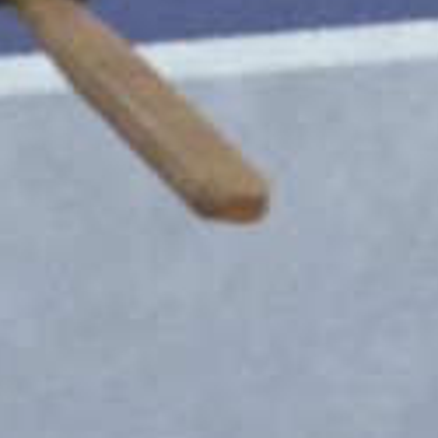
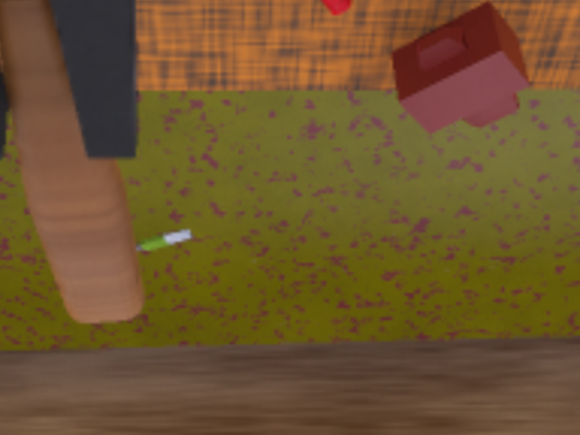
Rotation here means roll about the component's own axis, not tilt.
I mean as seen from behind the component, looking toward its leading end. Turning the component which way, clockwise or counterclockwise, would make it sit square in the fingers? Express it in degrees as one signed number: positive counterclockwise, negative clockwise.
-5

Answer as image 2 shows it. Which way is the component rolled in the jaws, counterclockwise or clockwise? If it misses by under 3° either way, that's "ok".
Counterclockwise

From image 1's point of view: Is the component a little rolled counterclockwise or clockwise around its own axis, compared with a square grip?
Clockwise
